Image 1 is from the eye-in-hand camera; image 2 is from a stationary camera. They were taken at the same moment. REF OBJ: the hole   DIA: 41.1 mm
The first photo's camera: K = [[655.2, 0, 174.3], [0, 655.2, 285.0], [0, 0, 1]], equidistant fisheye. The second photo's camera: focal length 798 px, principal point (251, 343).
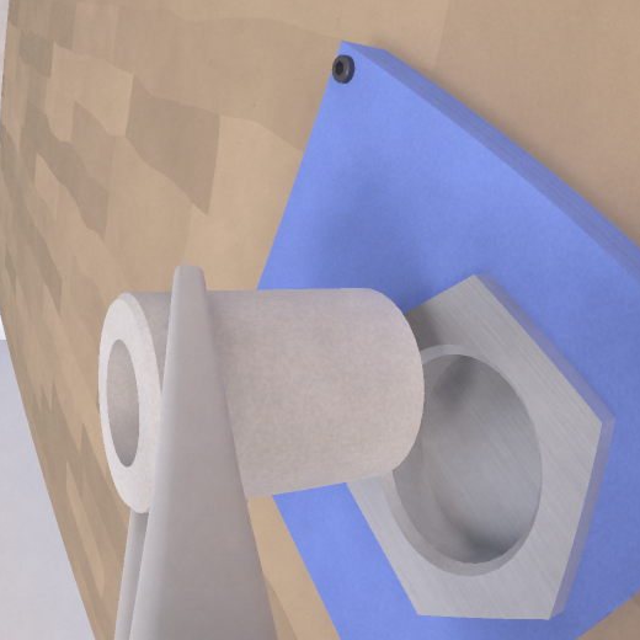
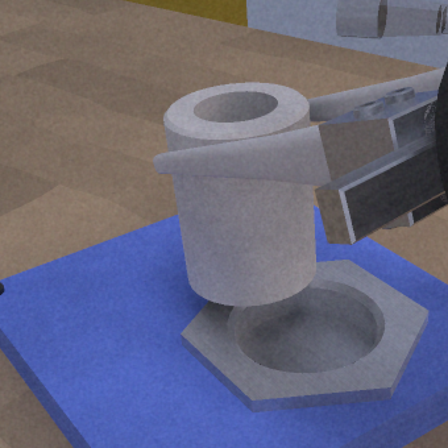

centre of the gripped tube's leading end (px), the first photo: (363, 382)
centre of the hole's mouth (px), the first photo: (449, 462)
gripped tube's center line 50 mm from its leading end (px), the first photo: (124, 403)
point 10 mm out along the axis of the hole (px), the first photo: (411, 472)
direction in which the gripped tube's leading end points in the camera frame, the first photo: [0.94, -0.01, 0.33]
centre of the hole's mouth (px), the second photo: (305, 322)
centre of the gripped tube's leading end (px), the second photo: (252, 270)
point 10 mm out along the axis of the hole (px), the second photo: (305, 293)
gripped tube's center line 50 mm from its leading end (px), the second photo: (235, 108)
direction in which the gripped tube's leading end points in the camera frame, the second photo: [0.09, 0.80, 0.59]
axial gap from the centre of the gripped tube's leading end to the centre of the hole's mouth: 6 mm
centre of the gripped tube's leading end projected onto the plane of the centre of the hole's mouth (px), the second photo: (253, 287)
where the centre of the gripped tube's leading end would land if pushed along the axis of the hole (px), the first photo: (386, 379)
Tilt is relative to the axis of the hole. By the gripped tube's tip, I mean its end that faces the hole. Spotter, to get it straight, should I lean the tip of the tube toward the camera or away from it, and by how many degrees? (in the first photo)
Away from the camera, 2°
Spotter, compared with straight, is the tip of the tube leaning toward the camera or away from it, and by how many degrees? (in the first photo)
Toward the camera, 2°
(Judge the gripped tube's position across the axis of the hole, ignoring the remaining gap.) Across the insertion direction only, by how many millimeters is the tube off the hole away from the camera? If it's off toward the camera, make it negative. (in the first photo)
+15 mm
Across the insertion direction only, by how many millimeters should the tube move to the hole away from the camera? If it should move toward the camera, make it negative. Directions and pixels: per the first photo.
-15 mm
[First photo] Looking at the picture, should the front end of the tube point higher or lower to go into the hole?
higher
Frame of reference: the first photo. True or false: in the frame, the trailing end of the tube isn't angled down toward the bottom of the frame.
True
